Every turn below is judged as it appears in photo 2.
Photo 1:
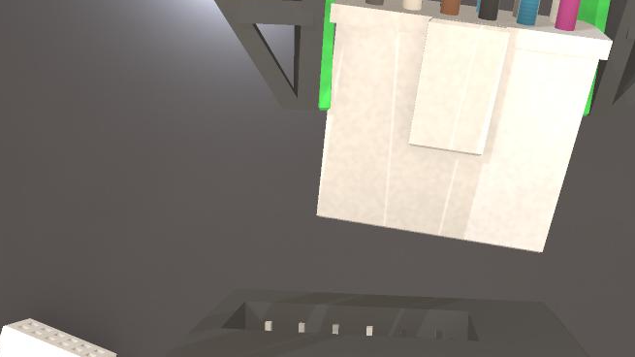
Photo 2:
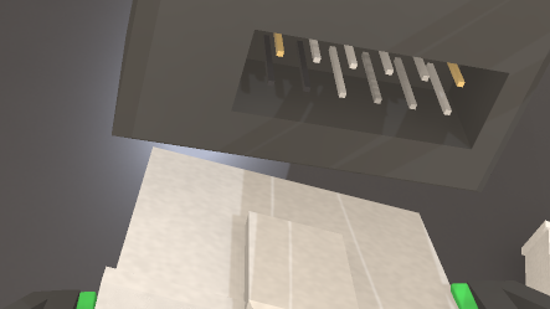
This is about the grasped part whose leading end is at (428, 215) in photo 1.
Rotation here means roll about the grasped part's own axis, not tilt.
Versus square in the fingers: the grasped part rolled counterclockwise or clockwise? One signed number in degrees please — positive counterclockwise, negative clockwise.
-15
